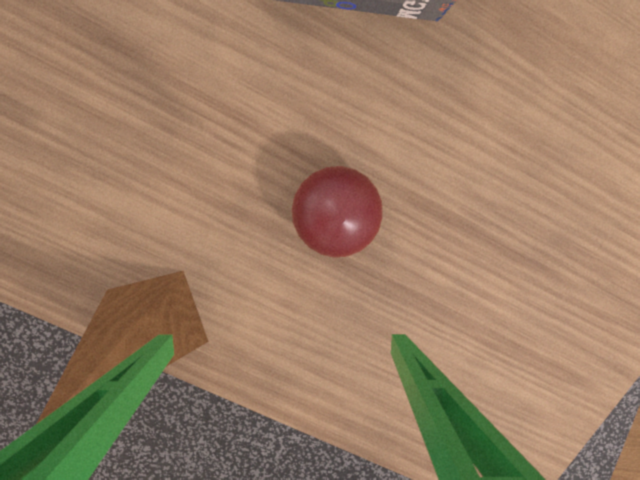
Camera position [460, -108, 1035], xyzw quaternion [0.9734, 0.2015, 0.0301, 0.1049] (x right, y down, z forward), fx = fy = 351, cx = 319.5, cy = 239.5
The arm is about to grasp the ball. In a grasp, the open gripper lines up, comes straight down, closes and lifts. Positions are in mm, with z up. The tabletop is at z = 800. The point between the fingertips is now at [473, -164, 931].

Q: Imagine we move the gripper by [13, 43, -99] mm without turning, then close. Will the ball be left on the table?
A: No.

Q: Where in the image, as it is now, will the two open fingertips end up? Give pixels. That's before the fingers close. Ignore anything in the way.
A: [286, 202] and [407, 202]
